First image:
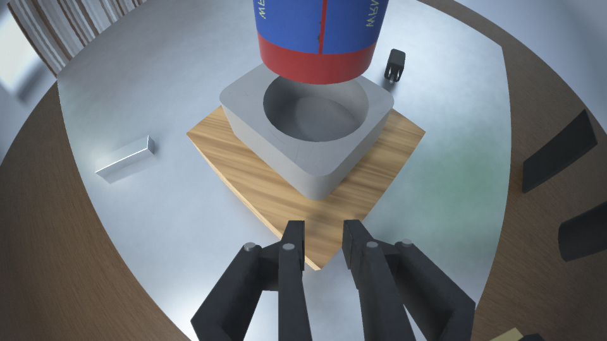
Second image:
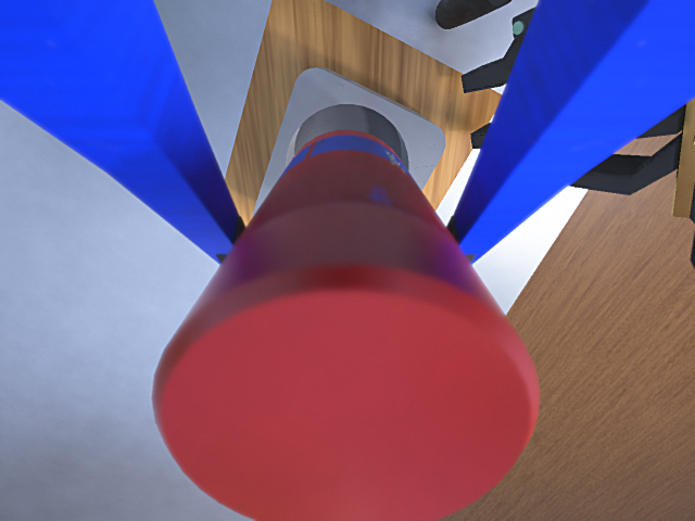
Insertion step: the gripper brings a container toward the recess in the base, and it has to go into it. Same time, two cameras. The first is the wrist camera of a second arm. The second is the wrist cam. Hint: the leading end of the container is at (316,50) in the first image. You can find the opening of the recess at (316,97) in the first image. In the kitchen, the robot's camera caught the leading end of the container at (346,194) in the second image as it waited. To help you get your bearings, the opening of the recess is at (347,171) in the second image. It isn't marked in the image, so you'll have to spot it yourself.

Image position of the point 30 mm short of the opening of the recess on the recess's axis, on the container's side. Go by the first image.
(318,55)
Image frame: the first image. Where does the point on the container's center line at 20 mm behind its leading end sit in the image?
(318,14)
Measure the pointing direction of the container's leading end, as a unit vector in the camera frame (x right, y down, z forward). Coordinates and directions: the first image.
[-0.02, 0.42, 0.91]
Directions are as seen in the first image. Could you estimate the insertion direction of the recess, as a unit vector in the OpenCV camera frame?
[0.00, 0.44, 0.90]
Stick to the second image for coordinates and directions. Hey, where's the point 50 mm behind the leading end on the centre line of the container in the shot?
(346,244)
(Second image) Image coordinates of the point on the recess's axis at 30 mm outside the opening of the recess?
(346,189)
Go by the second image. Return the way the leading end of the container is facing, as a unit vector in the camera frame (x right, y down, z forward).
[0.00, -0.46, 0.89]
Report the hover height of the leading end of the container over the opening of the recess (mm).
32.8 mm
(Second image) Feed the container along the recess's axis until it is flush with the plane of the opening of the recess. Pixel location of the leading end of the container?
(347,173)
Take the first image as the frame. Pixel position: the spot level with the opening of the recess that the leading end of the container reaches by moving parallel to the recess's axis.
(314,97)
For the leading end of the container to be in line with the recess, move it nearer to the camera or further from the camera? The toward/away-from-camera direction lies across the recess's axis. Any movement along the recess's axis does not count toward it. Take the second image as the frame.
nearer
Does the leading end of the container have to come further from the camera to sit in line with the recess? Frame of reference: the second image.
no
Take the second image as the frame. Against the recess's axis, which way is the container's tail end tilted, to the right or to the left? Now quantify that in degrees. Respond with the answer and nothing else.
right, 1 deg
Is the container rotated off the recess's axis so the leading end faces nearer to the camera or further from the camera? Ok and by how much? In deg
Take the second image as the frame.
further, 2 deg
